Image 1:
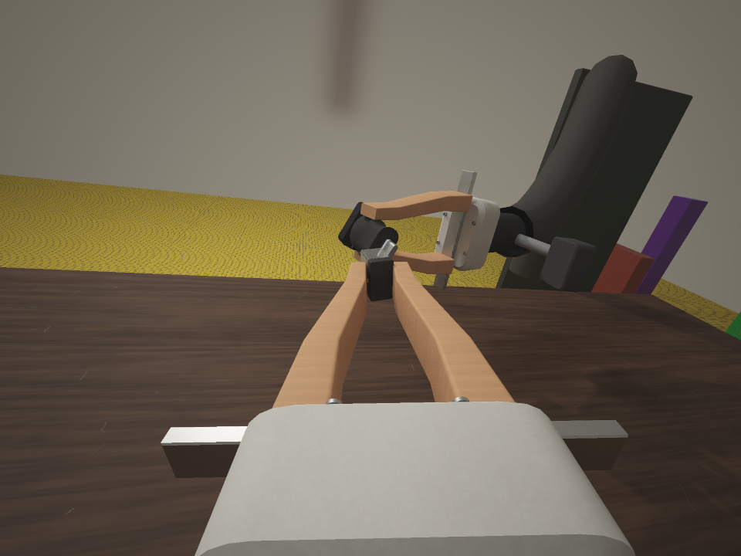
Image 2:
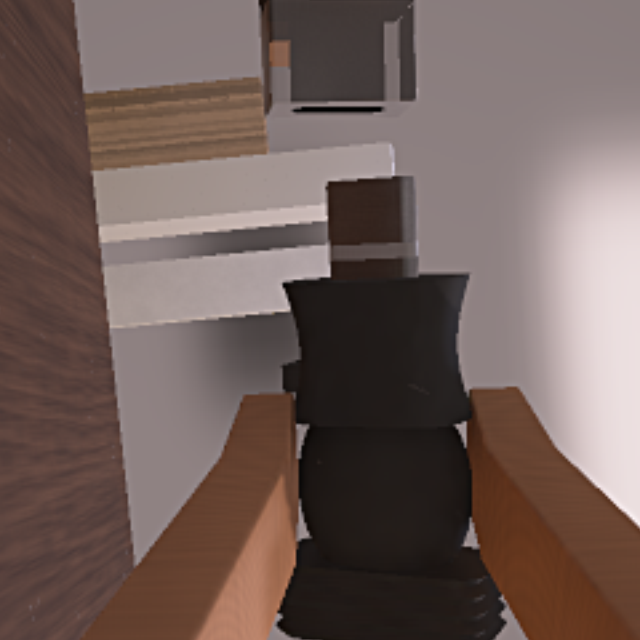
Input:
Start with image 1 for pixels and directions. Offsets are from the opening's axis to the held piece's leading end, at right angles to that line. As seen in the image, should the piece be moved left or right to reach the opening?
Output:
Left
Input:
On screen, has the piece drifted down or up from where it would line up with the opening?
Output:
Up
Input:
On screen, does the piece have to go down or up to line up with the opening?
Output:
Down
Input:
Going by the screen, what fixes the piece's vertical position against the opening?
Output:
Bring it lower
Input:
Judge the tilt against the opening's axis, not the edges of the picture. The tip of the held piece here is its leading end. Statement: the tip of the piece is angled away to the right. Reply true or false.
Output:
true
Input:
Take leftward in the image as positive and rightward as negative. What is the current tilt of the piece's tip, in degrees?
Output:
-5°
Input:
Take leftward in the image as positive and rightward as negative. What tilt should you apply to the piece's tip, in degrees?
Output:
5°
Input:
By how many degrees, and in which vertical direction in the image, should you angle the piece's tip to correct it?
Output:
2° up
